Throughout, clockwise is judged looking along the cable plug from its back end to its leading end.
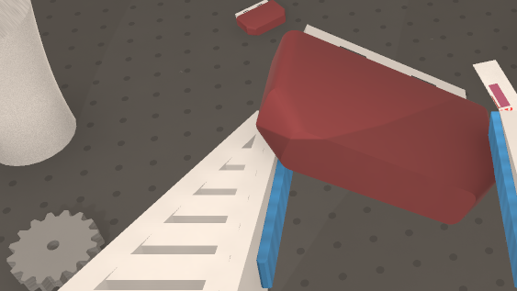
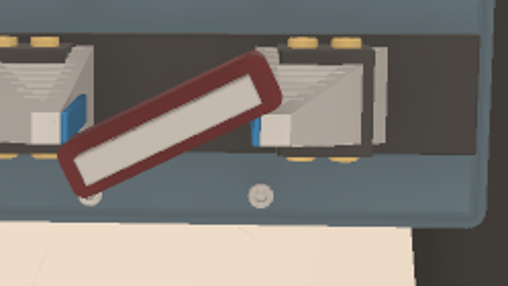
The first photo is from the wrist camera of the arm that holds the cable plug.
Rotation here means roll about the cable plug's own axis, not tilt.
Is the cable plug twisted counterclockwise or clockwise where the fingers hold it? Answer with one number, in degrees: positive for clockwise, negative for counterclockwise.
+26
